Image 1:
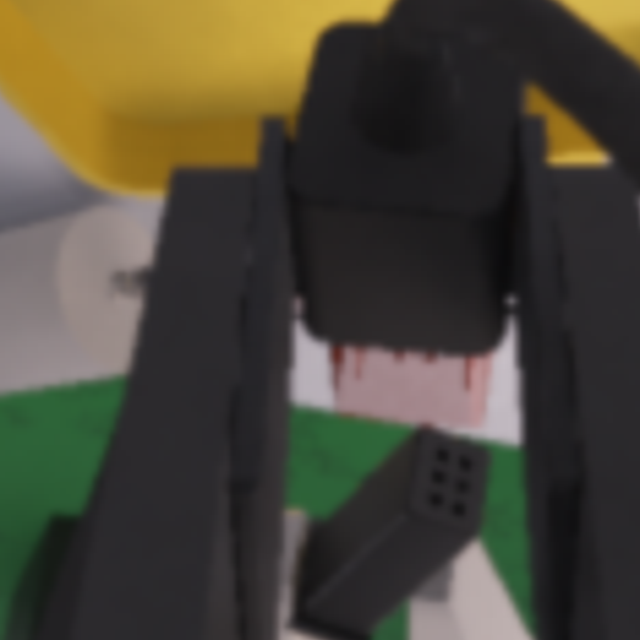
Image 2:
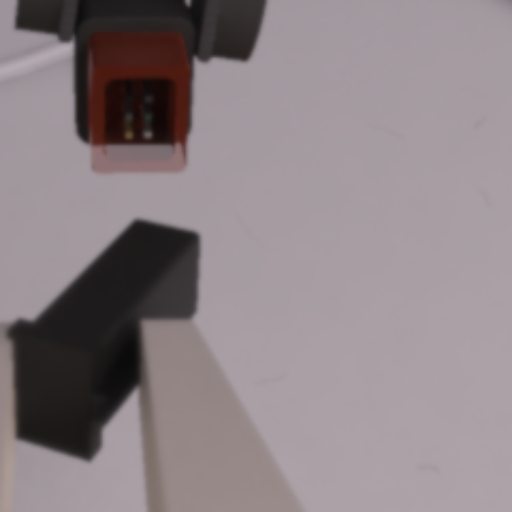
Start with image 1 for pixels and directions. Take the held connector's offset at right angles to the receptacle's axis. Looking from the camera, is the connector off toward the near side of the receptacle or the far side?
Far side
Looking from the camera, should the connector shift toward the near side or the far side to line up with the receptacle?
Near side
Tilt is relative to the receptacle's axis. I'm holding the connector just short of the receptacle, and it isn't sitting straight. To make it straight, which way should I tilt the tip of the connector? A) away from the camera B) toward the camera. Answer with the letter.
A
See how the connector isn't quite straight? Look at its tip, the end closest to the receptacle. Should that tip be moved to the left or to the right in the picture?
Left
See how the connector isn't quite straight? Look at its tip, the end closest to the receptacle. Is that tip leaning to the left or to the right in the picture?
Right
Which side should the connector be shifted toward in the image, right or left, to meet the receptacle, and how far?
Left, 2 mm
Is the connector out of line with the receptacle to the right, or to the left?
right
